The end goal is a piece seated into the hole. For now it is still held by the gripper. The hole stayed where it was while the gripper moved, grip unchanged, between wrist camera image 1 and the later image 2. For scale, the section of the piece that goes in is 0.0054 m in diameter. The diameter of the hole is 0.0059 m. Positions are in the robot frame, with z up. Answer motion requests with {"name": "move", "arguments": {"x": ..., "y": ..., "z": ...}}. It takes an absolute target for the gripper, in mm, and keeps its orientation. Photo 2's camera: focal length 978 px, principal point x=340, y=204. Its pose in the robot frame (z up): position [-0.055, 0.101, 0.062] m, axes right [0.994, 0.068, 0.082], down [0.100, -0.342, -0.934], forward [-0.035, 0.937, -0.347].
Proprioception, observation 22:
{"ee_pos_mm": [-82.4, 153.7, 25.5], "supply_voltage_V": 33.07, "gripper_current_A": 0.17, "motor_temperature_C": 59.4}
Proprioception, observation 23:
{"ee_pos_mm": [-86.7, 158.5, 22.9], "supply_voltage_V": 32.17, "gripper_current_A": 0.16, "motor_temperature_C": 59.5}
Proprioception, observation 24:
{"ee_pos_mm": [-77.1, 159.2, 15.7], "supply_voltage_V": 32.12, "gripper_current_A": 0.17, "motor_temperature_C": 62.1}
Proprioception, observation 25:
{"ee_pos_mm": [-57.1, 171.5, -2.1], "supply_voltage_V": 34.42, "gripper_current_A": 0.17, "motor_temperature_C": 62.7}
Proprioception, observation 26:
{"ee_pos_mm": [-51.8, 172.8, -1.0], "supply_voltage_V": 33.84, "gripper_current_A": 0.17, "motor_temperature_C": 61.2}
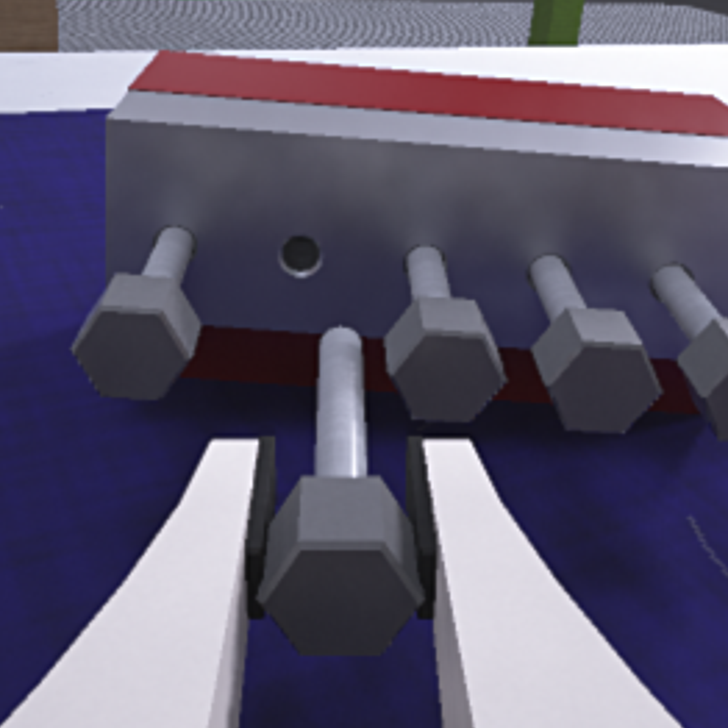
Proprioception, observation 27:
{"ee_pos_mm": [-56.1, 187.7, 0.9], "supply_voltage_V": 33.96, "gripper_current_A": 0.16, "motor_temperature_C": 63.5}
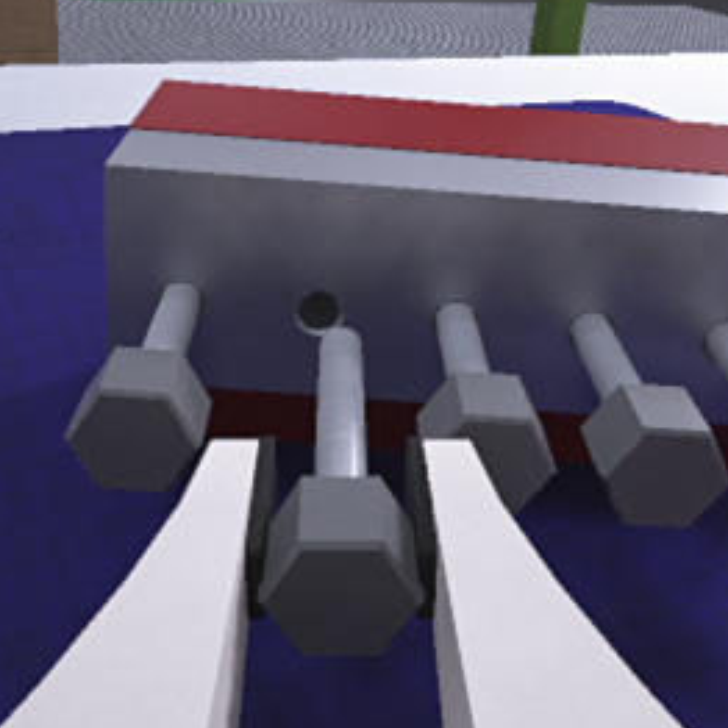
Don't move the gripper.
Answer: {"name": "move", "arguments": {"x": -56.1, "y": 187.7, "z": 0.9}}
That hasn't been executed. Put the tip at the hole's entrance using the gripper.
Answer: {"name": "move", "arguments": {"x": -59.7, "y": 196.1, "z": 1.0}}
